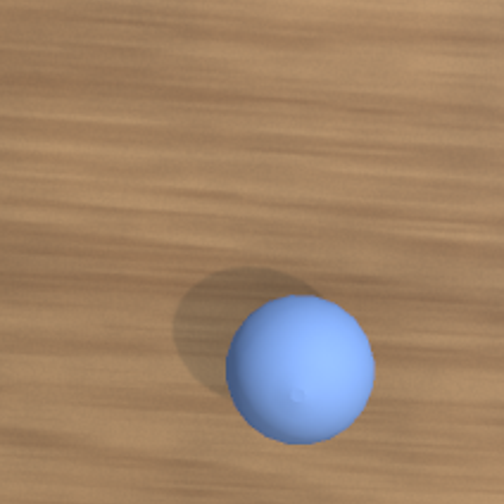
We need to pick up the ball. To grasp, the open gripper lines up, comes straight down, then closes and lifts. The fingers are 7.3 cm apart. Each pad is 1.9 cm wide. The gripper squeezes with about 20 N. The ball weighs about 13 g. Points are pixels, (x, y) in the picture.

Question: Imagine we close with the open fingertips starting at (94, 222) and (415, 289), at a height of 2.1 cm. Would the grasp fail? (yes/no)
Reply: yes
